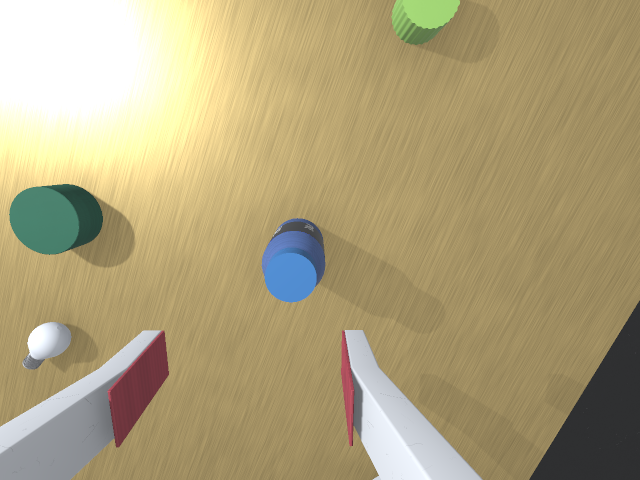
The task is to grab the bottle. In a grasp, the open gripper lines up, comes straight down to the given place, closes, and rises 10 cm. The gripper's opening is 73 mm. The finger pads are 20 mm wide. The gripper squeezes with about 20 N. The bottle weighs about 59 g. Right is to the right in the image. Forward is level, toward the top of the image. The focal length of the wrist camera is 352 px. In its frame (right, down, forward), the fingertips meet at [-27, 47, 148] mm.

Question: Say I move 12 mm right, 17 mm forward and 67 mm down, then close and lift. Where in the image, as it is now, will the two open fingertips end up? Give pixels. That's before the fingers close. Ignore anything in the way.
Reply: [230, 267] and [353, 267]

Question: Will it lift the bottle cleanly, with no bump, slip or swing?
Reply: Yes

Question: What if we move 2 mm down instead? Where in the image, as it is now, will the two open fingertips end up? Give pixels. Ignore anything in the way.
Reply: [169, 350] and [341, 349]

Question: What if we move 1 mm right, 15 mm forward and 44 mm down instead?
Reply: [201, 282] and [338, 282]
